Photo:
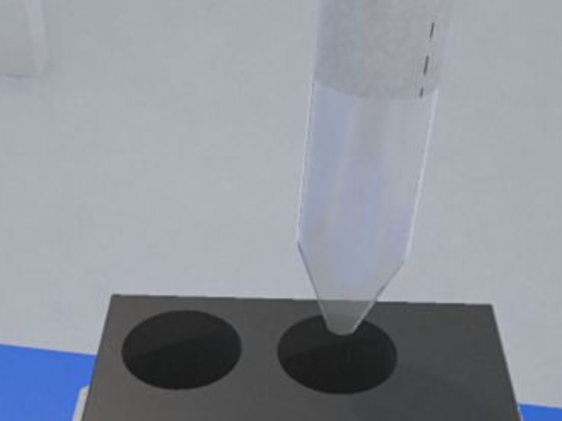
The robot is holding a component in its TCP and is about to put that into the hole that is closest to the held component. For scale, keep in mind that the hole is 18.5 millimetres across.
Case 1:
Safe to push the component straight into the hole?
No. Swing the component's rear end 2° left and 5° toward the camera, pivoting on its tip. Move the component 0.8 mm toward the camera. Then guide it straight in.
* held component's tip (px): x=341, y=326
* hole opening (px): x=337, y=352
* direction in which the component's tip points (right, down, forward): [-0.07, 0.82, 0.57]
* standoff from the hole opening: 4.4 mm
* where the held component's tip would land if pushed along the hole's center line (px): x=339, y=348
